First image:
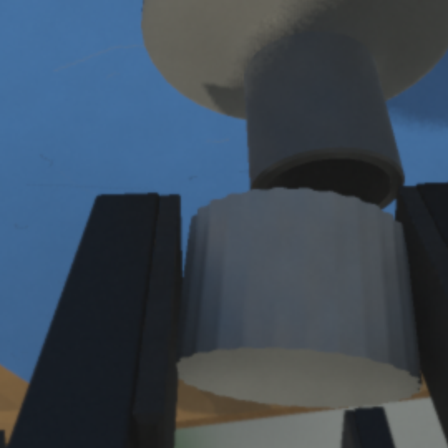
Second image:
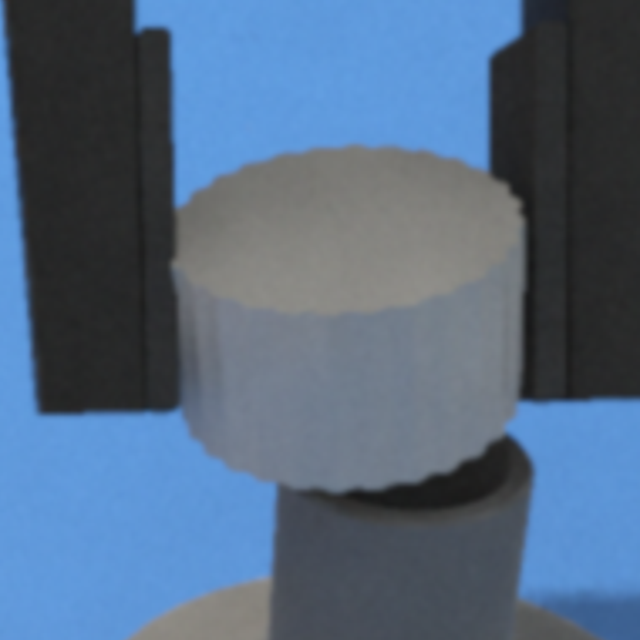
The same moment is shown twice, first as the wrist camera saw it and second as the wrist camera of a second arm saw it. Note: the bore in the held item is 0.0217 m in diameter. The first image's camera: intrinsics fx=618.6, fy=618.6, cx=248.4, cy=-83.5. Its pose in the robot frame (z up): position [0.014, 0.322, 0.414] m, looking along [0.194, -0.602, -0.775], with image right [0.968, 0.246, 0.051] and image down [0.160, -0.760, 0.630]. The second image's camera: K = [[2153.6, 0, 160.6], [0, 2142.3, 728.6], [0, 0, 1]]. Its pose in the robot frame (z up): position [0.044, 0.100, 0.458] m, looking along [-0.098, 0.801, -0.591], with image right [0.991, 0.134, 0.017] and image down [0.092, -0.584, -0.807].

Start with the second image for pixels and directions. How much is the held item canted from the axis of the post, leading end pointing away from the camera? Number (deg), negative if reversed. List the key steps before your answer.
Leading end at (349, 395)
10 mm back along its center line: (344, 280)
If it were straight, that would be at (358, 275)
The difference has a component of 4.9 px towards the camera
At about 5.64 px/mm, that's 4.9 / 5.64 = 0.9 mm
Its tail end leans asin(0.9 / 10) = 5° that way, so its leading end points away from the camera
=> 5

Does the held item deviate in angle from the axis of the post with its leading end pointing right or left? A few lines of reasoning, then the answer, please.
Leading end at (349, 395)
10 mm back along its center line: (344, 280)
If it were straight, that would be at (358, 275)
The difference has a component of 13.3 px left
At about 13.58 px/mm, that's 13.3 / 13.58 = 1.0 mm
Its tail end leans asin(1.0 / 10) = 6° that way, so its leading end points right
=> Right

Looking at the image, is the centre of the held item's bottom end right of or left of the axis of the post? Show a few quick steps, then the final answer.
Leading end at (349, 395), post at (406, 458)
Gap along the axis ≈ 5.4 mm
Pushed straight on, it lands at (344, 457)
Its miss has a component of 61.2 px left
Scale that way ≈ 12.84 px/mm
Offset = 61.2 / 12.84 = 4.8 mm
=> Left
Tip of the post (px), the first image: (327, 192)
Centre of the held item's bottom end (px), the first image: (295, 234)
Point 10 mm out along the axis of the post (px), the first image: (340, 275)
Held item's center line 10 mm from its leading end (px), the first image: (295, 330)
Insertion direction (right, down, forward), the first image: [-0.05, -0.63, 0.77]
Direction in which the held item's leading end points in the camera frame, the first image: [0.06, -0.68, 0.73]
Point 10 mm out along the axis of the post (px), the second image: (417, 341)
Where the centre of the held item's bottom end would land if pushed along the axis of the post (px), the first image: (291, 191)

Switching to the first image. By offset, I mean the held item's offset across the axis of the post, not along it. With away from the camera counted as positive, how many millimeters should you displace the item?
1.2 mm

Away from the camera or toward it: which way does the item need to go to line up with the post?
away

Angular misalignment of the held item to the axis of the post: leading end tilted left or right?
Right

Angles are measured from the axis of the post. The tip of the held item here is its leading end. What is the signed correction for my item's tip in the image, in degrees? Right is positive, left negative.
-7°
